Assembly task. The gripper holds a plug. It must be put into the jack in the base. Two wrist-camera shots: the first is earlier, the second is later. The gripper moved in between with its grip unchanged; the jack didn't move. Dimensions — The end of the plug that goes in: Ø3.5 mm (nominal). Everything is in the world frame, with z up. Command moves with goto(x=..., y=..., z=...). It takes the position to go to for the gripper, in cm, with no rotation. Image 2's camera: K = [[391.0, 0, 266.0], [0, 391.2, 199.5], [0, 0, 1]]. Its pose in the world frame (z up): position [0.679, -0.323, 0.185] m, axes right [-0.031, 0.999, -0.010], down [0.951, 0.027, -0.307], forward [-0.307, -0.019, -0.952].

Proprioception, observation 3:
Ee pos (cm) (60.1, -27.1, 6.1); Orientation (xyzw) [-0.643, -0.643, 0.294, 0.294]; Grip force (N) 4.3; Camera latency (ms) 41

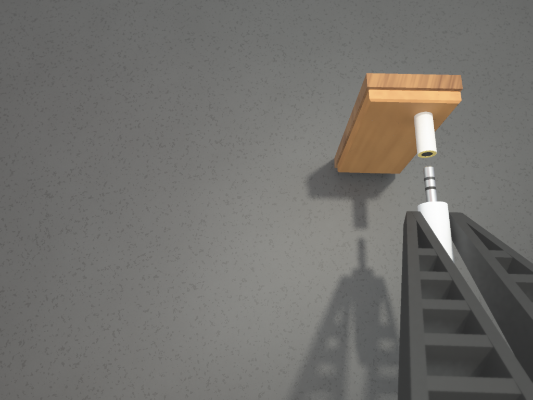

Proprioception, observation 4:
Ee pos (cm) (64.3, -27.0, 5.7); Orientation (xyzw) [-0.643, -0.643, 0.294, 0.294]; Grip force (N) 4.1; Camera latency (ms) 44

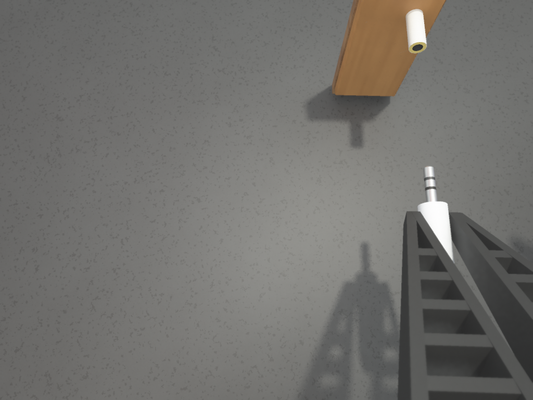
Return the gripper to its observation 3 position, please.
goto(x=60.1, y=-27.1, z=6.1)
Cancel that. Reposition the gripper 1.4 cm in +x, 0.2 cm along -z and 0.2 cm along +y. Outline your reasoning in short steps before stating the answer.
Now at (64.3, -27.0, 5.7)
Move by (1.4, 0.2, -0.2)
x: 64.3 + 1.4 = 65.7
y: -27.0 + 0.2 = -26.8
z: 5.7 - 0.2 = 5.5
So: goto(x=65.7, y=-26.8, z=5.5)
